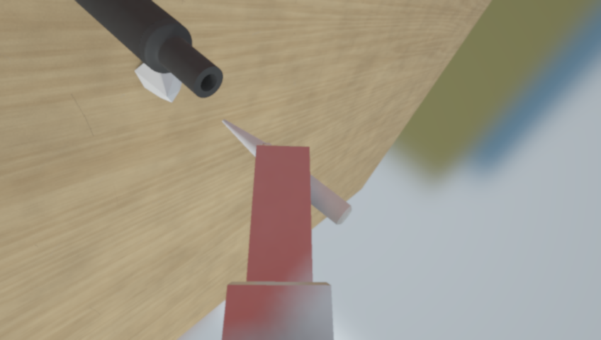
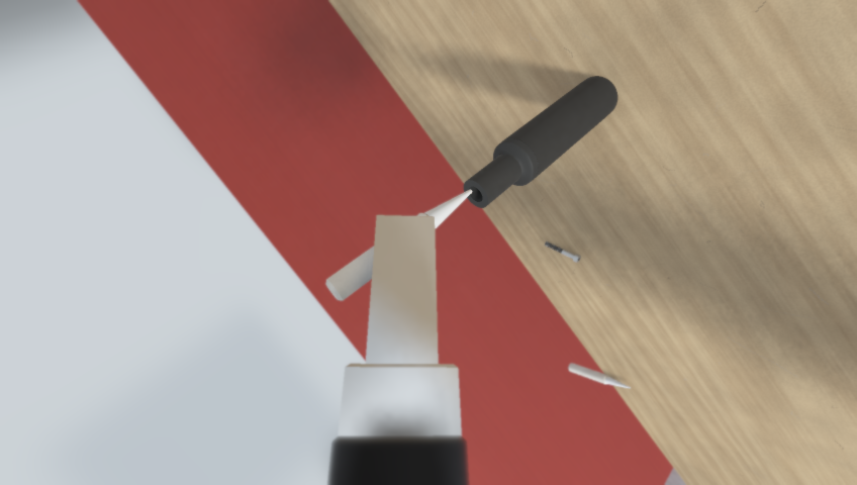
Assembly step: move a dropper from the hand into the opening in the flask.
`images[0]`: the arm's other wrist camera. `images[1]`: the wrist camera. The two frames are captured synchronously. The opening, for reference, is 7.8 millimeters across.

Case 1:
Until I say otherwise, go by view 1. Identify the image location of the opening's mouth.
[209, 82]

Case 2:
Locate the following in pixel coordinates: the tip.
[223, 120]

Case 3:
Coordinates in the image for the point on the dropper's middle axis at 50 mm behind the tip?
[317, 194]

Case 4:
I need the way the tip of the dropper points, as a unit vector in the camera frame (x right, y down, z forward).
[-0.75, -0.58, 0.31]

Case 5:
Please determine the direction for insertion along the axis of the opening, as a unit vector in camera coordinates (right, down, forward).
[-0.72, -0.62, 0.31]

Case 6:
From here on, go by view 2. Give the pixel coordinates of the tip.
[470, 191]

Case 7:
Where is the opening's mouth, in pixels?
[475, 194]

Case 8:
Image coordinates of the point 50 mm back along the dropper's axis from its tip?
[365, 267]

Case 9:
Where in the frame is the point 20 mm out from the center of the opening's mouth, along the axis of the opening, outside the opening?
[442, 220]

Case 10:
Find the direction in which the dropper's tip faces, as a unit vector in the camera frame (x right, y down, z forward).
[0.75, -0.56, 0.36]

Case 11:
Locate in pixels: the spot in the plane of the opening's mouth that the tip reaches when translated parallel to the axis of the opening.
[486, 178]

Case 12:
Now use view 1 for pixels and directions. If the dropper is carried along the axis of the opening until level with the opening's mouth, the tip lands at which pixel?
[209, 107]

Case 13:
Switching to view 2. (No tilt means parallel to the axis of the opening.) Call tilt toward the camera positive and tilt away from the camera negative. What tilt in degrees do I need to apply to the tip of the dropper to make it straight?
-2°

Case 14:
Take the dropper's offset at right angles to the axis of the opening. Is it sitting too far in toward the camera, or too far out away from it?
Too far in toward the camera

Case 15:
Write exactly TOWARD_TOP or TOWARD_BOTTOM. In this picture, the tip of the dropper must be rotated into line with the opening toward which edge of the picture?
TOWARD_TOP

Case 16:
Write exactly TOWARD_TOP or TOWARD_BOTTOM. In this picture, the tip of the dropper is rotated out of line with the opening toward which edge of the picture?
TOWARD_BOTTOM

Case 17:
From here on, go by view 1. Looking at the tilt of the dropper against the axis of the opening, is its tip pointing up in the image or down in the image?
Down
